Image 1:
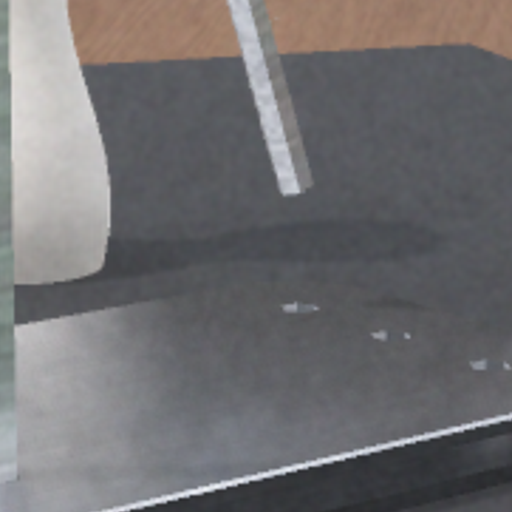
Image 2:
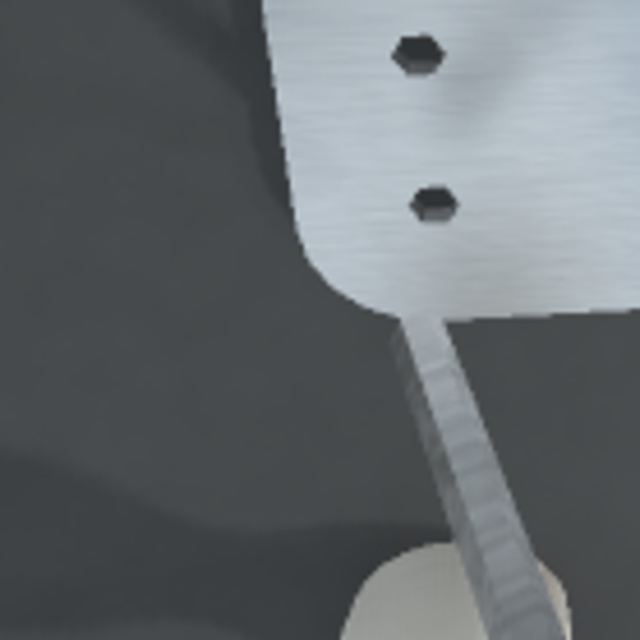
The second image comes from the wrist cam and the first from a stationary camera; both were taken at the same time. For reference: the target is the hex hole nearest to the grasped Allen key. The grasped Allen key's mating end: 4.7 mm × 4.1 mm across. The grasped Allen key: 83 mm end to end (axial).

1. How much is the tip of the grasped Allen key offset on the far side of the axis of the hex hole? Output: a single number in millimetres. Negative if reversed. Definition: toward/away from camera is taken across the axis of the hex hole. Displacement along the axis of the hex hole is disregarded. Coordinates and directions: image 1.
0.2
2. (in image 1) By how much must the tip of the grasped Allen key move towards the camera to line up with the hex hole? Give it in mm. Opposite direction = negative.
0.2
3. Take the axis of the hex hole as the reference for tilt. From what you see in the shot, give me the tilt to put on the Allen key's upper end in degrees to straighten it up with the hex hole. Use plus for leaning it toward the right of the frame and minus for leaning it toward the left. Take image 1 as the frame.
14°
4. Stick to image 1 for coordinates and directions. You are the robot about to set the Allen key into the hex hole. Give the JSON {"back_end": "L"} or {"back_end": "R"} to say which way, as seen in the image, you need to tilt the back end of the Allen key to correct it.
{"back_end": "R"}
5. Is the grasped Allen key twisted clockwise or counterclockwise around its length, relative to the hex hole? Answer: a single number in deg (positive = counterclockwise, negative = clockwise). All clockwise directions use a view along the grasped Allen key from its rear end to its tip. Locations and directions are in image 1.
2
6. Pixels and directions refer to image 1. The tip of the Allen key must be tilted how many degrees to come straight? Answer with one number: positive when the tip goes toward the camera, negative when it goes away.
+16°
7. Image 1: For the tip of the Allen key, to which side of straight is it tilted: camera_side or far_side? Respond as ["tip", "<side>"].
["tip", "far_side"]
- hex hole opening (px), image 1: [299, 307]
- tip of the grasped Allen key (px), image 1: [296, 187]
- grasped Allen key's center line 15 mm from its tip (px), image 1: [267, 81]
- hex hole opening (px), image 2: [434, 205]
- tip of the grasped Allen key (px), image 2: [416, 330]
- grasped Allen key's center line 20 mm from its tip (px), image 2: [478, 503]
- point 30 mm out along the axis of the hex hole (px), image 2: [385, 468]
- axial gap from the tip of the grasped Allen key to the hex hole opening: 15.5 mm
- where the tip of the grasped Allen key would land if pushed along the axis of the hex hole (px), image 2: [438, 209]
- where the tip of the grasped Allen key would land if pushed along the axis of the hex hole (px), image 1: [295, 307]
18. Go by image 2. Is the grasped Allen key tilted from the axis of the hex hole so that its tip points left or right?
left
